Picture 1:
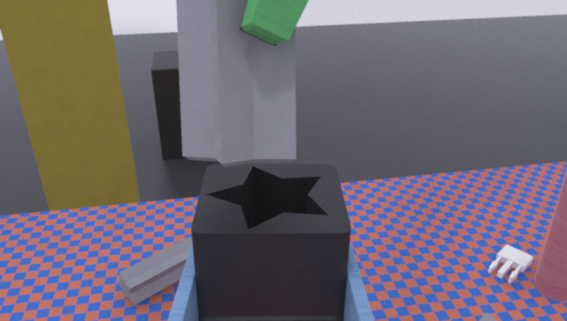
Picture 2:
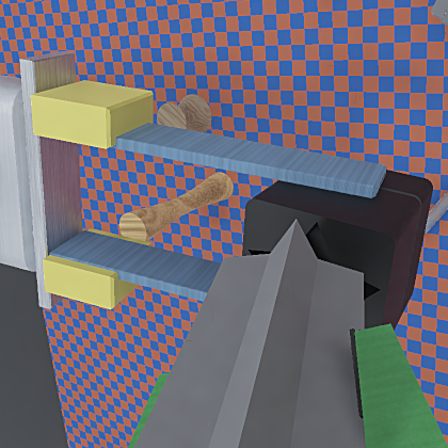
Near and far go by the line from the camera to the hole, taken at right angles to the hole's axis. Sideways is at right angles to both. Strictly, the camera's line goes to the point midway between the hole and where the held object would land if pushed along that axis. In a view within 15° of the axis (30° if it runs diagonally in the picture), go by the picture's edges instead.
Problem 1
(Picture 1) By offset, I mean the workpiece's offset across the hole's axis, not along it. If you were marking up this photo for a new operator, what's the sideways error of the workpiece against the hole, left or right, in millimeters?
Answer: Left, 9 mm
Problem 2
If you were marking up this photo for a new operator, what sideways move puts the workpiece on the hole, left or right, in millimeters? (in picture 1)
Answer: Right, 9 mm
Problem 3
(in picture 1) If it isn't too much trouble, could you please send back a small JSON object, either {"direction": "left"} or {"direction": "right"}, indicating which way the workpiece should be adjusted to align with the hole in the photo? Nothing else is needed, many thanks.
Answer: {"direction": "right"}
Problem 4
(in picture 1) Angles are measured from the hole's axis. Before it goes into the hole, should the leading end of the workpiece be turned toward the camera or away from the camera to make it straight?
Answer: away
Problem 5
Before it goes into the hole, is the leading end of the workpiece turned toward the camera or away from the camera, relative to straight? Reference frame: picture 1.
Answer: toward
